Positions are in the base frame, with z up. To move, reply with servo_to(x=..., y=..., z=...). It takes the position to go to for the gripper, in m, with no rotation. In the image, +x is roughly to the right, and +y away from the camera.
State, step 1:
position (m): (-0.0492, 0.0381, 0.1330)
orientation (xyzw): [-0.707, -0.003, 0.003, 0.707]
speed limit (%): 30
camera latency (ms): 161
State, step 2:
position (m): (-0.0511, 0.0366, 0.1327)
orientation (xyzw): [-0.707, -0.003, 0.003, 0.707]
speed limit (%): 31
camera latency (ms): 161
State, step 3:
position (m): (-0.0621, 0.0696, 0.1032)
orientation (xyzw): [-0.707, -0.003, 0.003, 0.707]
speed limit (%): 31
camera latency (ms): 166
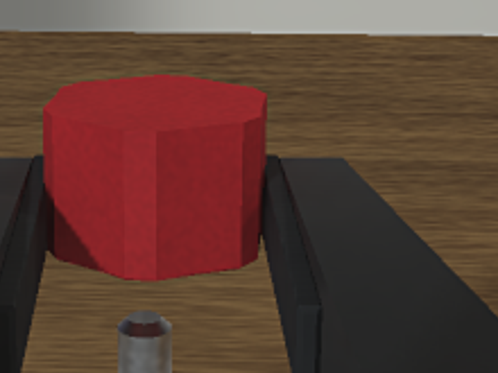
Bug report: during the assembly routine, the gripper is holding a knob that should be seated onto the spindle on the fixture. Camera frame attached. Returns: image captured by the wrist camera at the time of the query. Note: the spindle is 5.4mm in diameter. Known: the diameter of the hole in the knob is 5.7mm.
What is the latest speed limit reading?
31%

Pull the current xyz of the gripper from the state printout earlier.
(-0.0621, 0.0696, 0.1032)

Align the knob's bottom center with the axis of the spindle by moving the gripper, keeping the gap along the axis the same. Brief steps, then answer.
Now at (-0.0621, 0.0696, 0.1032)
Move by (-0.0012, -0.0001, 0.0000)
x: -0.0621 - 0.0012 = -0.0633
y: 0.0696 - 0.0001 = 0.0695
z: 0.1032 + 0.0000 = 0.1032
Final answer: servo_to(x=-0.0633, y=0.0695, z=0.1032)

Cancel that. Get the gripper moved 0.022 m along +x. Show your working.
Now at (-0.0621, 0.0696, 0.1032)
Move by (0.0220, 0.0000, 0.0000)
x: -0.0621 + 0.0220 = -0.0401
y: 0.0696 + 0.0000 = 0.0696
z: 0.1032 + 0.0000 = 0.1032
Final answer: servo_to(x=-0.0401, y=0.0696, z=0.1032)
